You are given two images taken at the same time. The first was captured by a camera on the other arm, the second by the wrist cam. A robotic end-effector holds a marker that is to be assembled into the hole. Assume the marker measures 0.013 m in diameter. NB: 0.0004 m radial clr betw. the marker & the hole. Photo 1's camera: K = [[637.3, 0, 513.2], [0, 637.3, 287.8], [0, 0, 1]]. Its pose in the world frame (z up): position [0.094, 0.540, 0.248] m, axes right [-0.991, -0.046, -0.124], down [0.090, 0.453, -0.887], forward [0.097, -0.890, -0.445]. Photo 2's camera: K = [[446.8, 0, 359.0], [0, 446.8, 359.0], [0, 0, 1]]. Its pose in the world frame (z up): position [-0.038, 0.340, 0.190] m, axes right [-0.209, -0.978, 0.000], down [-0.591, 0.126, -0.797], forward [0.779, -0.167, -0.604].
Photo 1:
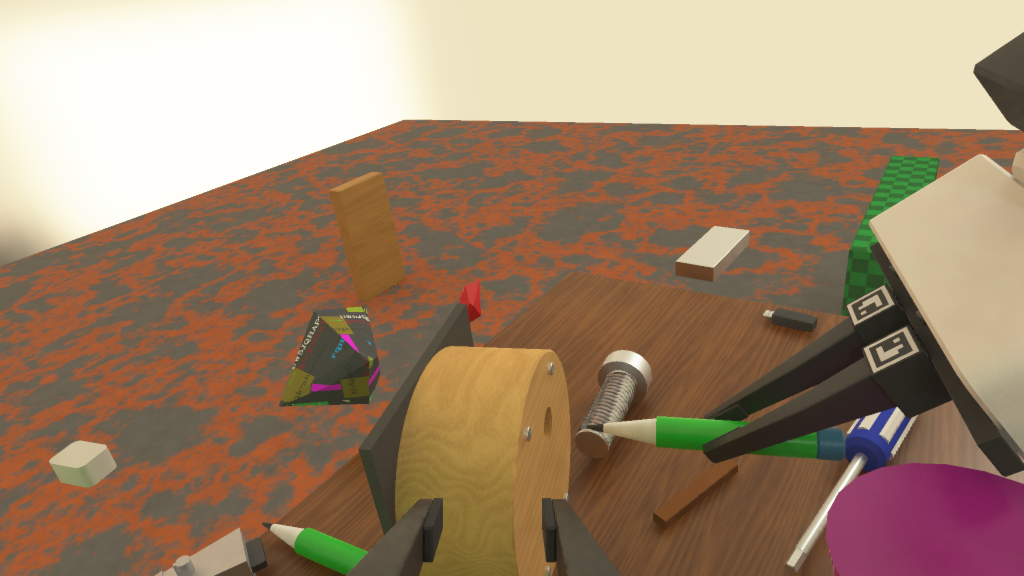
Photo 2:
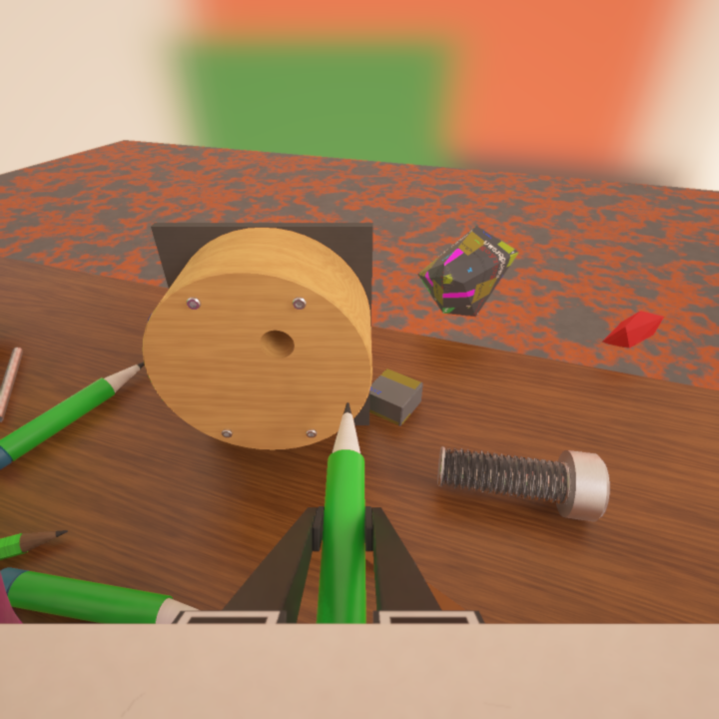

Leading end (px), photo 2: [347, 403]
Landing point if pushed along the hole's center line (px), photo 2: [348, 388]
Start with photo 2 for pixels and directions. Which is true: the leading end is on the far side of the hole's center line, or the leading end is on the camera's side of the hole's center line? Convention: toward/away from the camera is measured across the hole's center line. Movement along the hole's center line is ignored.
Far side
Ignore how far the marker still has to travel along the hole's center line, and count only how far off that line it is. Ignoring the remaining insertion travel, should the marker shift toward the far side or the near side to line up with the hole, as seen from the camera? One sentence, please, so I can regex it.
It should shift toward the near side.
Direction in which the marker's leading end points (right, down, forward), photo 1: [-0.96, -0.01, 0.28]
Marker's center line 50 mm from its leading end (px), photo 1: [705, 434]
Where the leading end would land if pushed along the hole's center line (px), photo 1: [566, 425]
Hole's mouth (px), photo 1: [548, 424]
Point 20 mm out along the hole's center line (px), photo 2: [269, 376]
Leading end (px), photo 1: [586, 426]
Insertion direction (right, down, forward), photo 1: [-0.96, -0.01, 0.28]
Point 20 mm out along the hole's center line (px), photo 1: [599, 427]
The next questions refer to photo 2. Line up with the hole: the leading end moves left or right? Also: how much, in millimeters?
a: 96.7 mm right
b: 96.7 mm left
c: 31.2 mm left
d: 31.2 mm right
c
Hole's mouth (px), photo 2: [277, 344]
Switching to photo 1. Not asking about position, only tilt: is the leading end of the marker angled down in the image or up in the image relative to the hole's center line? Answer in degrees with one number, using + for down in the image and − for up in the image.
0
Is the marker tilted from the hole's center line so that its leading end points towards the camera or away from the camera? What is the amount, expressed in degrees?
0°
